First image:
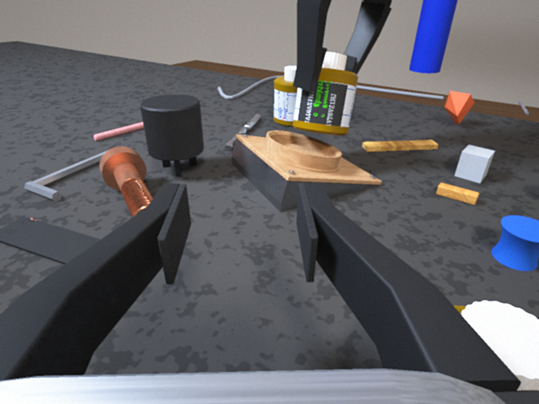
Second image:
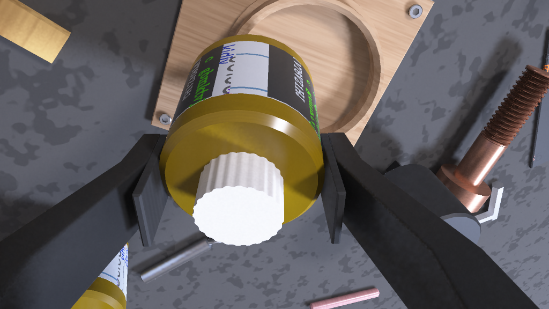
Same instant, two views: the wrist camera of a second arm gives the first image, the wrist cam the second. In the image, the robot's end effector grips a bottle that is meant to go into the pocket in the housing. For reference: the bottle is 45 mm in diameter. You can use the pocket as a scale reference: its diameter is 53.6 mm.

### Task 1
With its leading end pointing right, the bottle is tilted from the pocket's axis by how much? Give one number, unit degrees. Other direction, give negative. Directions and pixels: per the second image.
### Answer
2
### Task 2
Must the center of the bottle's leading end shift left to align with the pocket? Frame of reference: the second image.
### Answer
no
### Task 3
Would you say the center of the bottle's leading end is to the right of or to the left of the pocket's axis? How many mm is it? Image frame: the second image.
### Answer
20.0 mm left
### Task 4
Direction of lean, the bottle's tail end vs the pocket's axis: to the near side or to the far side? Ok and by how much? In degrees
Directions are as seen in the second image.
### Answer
10° to the far side
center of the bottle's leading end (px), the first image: (319, 131)
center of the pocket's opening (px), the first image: (304, 143)
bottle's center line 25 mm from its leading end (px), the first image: (324, 99)
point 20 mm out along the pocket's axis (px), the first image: (311, 118)
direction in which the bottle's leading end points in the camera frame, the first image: [-0.12, 0.95, 0.27]
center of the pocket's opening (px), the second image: (304, 80)
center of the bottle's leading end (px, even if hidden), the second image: (250, 91)
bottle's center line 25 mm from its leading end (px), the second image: (246, 134)
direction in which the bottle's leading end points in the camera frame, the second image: [0.01, -0.65, 0.76]
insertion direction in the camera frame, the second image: [-0.02, -0.51, 0.86]
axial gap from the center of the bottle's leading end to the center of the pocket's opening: 8.7 mm
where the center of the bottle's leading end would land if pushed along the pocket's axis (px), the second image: (251, 83)
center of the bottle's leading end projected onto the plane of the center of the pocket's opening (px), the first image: (316, 141)
